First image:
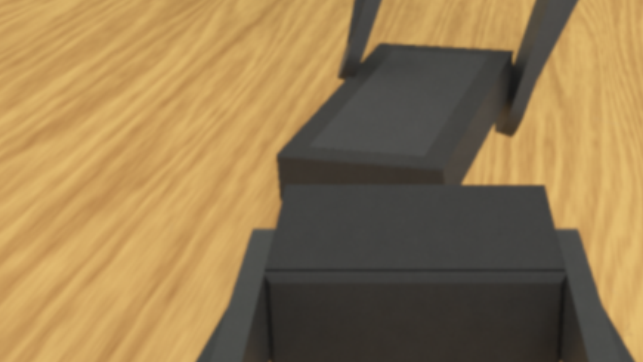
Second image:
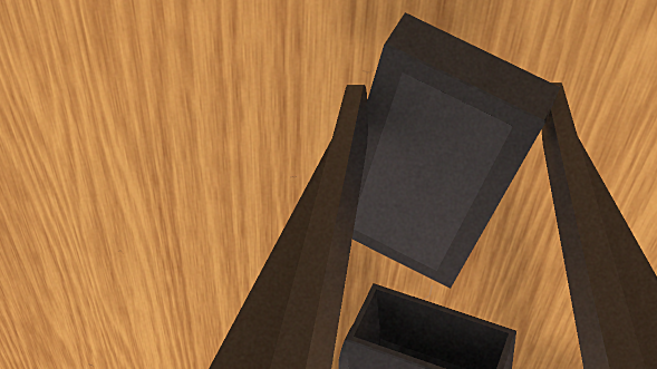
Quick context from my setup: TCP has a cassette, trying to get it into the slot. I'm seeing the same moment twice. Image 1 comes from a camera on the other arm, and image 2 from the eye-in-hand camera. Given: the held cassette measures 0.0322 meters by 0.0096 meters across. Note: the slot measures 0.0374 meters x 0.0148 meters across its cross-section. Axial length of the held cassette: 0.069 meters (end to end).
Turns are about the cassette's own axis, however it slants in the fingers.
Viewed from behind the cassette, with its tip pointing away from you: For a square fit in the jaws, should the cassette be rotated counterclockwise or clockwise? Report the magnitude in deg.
Counterclockwise, 23°
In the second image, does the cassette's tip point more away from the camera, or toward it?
Away
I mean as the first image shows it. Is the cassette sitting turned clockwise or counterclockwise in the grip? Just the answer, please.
Counterclockwise
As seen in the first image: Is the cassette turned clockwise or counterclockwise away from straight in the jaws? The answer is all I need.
Counterclockwise
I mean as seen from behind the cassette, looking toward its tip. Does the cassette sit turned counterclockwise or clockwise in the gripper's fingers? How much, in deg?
Clockwise, 23°
